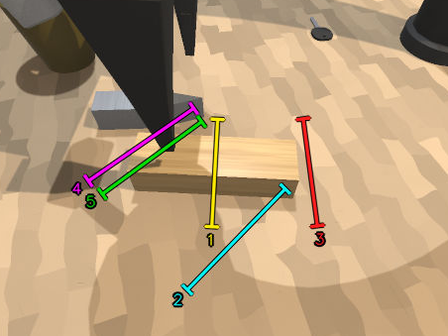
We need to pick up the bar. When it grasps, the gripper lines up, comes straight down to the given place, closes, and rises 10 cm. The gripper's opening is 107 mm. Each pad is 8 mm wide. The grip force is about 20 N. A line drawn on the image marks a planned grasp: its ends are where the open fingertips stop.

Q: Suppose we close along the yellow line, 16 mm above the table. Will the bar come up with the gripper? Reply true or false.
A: true
